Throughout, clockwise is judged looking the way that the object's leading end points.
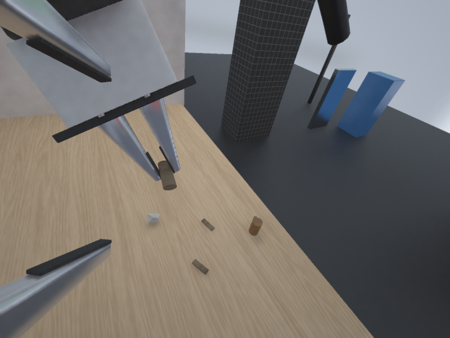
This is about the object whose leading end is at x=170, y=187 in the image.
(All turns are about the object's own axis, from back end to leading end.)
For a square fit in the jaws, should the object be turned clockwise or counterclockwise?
clockwise
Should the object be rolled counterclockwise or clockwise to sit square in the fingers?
clockwise
